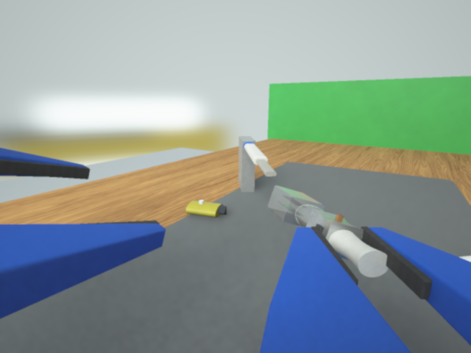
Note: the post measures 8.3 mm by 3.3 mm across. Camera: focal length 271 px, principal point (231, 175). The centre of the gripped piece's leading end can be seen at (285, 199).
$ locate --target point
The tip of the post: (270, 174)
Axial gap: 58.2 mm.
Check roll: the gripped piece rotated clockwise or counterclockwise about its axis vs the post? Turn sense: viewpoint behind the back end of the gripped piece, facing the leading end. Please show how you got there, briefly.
Across its leading end, its midline runs from (281, 210) to (289, 189)
Matched to the post, that would run from (285, 210) to (286, 188)
So it's rolled about 19° clockwise
Answer: clockwise
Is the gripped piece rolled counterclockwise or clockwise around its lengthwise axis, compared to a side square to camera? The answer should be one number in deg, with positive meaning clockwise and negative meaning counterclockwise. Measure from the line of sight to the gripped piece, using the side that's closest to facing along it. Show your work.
Across its leading end, its midline runs from (281, 210) to (289, 189)
Square to the camera, that would run from (278, 209) to (292, 190)
So it's rolled about 19° counterclockwise
Answer: -19
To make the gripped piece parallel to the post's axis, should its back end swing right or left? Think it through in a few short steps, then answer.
Leading end at (285, 199)
50 mm back along its center line: (351, 247)
If it were straight, that would be at (324, 254)
The difference has a component of 27.3 px right
At about 3.06 px/mm, that's 27.3 / 3.06 = 8.9 mm
Its back end leans asin(8.9 / 50) = 10° that way, so its leading end points left
Answer: left
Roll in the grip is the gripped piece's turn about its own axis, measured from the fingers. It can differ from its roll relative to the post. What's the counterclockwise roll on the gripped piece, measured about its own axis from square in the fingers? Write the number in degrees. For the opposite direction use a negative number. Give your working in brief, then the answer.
Across its leading end, its midline runs from (281, 210) to (289, 189)
Square in the fingers, that would run from (285, 210) to (286, 188)
So it's rolled about 18° clockwise
Answer: -18
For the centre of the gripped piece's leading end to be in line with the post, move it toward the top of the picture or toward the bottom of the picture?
down
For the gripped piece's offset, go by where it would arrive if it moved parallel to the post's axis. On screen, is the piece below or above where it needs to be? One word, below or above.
above
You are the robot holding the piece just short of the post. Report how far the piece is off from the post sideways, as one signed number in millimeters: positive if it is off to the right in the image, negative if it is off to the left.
-4.2 mm
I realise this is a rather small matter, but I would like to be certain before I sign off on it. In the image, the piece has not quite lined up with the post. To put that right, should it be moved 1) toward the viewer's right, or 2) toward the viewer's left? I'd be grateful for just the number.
1
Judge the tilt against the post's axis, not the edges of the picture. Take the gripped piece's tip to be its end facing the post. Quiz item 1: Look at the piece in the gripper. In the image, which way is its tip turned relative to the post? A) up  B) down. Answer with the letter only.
B
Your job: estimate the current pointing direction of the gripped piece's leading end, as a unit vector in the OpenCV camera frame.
[-0.23, -0.22, 0.95]
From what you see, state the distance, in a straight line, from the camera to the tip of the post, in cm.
19.3 cm
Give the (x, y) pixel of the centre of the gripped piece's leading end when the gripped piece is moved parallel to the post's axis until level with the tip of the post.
(265, 171)
